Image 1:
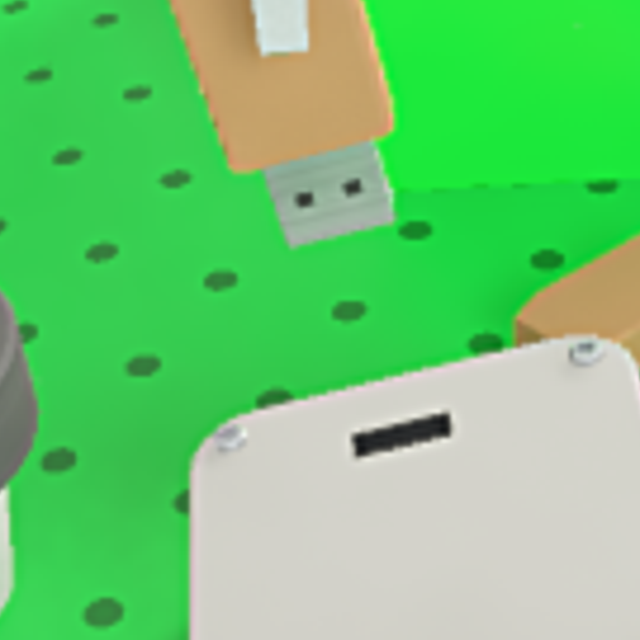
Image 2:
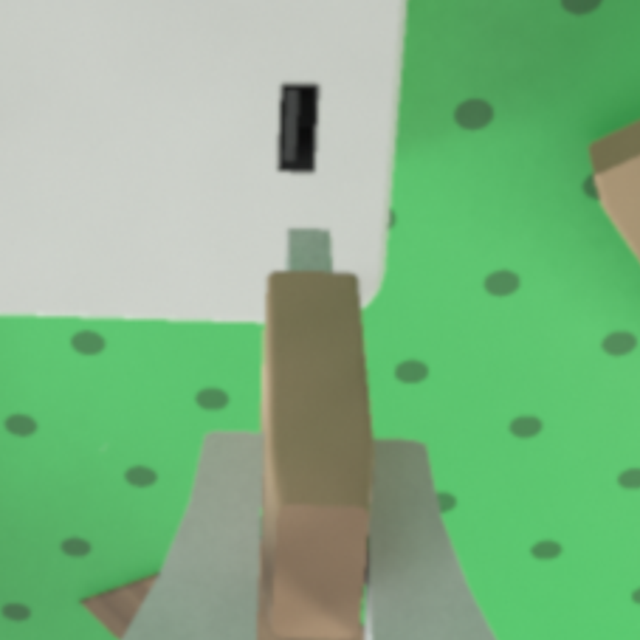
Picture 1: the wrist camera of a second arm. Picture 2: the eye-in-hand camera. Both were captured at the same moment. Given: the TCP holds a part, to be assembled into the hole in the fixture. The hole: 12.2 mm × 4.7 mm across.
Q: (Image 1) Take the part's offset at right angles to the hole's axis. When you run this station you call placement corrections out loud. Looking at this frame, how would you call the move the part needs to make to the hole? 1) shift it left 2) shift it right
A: 1

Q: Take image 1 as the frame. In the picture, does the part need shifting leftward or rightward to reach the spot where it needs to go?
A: It needs shifting leftward.

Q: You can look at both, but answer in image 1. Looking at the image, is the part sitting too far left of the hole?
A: No
